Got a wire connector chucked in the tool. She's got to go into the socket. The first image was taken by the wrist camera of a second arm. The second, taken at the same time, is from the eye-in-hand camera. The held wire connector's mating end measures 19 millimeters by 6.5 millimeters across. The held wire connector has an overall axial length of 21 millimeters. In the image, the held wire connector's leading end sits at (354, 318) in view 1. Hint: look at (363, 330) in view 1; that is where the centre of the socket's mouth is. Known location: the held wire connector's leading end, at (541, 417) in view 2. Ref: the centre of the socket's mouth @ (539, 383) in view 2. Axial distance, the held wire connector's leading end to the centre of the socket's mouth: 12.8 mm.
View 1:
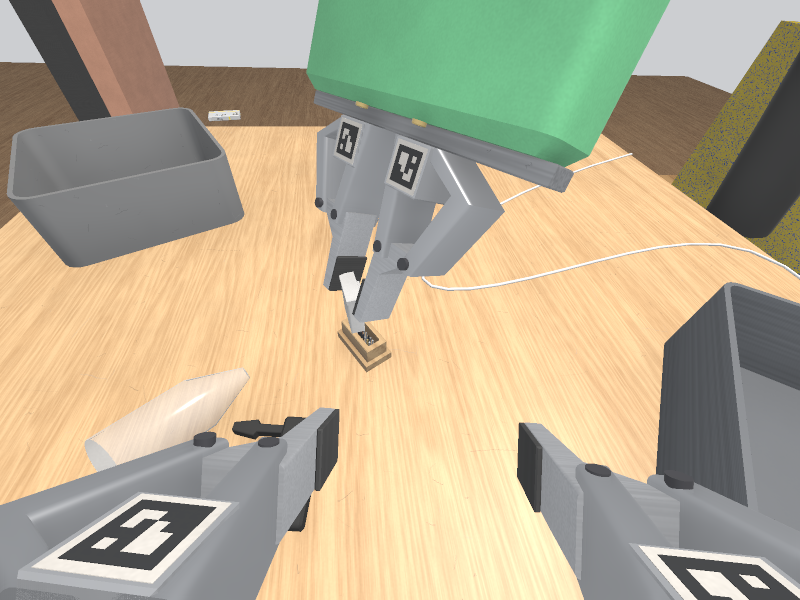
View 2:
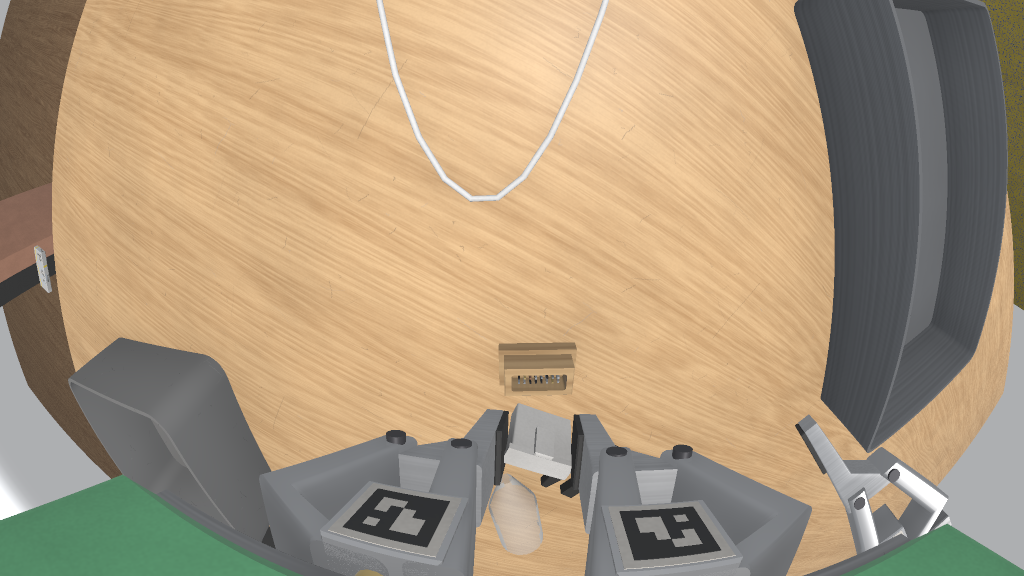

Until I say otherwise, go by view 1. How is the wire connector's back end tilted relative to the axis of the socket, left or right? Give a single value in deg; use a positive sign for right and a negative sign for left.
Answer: -3.4

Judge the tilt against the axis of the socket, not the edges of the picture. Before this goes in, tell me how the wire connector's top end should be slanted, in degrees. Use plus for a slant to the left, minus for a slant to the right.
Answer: -3.4°

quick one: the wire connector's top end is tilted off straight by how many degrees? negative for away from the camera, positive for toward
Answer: -5.6°

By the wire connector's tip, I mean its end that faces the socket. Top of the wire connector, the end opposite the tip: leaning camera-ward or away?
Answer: Away

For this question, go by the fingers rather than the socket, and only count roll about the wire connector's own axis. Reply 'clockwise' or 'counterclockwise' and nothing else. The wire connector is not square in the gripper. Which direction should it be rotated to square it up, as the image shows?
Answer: counterclockwise

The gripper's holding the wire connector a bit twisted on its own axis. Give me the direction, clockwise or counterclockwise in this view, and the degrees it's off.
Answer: Clockwise, 20.9°

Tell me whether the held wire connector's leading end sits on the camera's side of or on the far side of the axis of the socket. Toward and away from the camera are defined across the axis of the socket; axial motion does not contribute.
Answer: camera's side

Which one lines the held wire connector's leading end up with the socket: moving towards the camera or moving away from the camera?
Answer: away

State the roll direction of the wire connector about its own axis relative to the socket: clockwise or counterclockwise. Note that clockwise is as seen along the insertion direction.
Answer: clockwise

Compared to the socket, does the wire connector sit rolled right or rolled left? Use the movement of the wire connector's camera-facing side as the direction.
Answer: left
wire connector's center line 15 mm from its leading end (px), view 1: (351, 295)
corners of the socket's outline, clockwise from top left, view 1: (347, 321), (358, 316), (379, 339), (368, 346)
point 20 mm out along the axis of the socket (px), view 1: (362, 304)
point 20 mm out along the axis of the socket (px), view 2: (543, 422)
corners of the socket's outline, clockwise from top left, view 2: (511, 375), (567, 374), (565, 390), (511, 391)
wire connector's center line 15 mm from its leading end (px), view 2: (538, 450)
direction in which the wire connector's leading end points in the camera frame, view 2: [0.11, -0.39, 0.92]
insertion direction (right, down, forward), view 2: [-0.01, -0.39, 0.92]
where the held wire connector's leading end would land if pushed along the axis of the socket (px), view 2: (538, 393)
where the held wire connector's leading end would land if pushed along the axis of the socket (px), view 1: (355, 334)

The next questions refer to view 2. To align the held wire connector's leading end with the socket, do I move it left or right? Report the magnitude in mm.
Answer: 1 mm right
